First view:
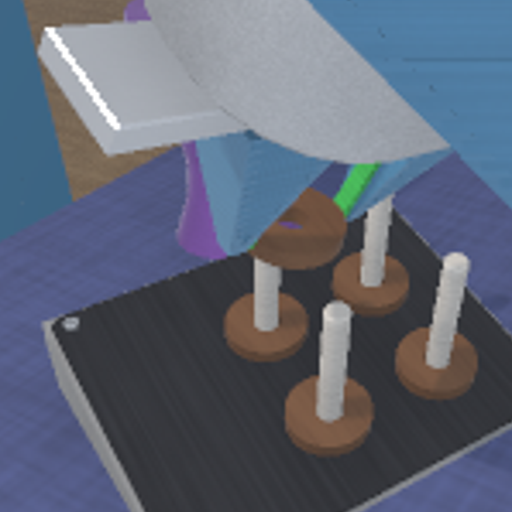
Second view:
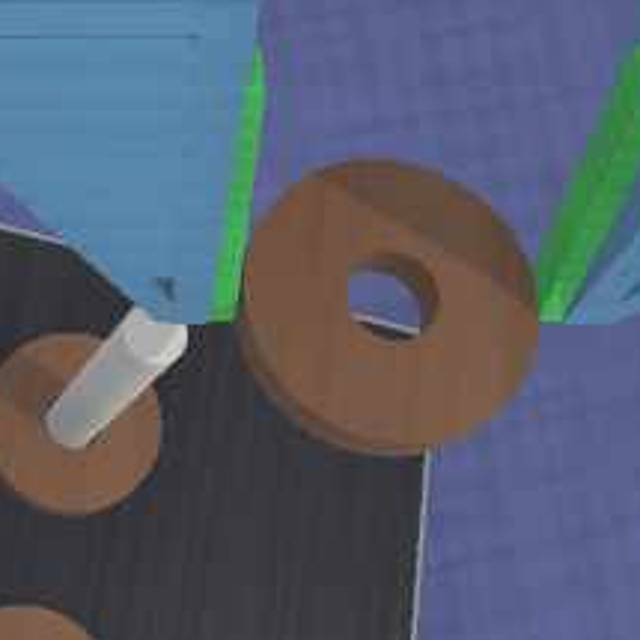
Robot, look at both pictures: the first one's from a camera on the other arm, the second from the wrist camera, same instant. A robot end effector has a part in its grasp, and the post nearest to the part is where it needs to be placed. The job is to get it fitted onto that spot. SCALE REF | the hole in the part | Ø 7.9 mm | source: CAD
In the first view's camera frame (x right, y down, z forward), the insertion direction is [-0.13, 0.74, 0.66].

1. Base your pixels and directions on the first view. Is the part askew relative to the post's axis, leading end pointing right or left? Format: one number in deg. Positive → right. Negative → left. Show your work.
Leading end at (289, 233)
10 mm back along its center line: (295, 199)
If it were straight, that would be at (290, 200)
The difference has a component of 5.2 px right
At about 4.56 px/mm, that's 5.2 / 4.56 = 1.1 mm
Its tail end leans asin(1.1 / 10) = 6° that way, so its leading end points left
Final answer: -6
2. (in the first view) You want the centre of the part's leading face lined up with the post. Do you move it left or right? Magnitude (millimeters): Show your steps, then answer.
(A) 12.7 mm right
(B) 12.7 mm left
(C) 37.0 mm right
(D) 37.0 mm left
Leading end at (289, 233), post at (337, 310)
Gap along the axis ≈ 29.1 mm
Pushed straight on, it lands at (286, 316)
Its miss has a component of 50.8 px left
Scale that way ≈ 4.01 px/mm
Offset = 50.8 / 4.01 = 12.7 mm
Final answer: A
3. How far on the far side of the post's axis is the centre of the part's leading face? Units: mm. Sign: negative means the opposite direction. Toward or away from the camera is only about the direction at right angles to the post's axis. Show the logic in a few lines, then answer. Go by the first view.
The first view: leading end at (289, 233), post at (337, 310)
The second view: leading end at (375, 314), post at (157, 331)
Let g be the gap along the axis, d the offset away from the first view's camera, and s the offset to the right in the first view
s ≈ -12.7 mm
In the first view it looks 16.9 mm out along the axis: 0.66 g + 0.75 d + 0.03 s = 16.9
In the second view it looks 13.8 mm out along the axis: 0.39 g - 0.92 d + 0.01 s = 13.8
Solving: g = 29.3 mm, d = -2.7 mm
Final answer: -2.7
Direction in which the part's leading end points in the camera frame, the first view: [-0.24, 0.77, 0.59]
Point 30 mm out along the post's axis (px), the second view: (252, 229)
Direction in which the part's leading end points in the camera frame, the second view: [-0.11, 0.36, 0.93]
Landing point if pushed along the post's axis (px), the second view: (259, 396)
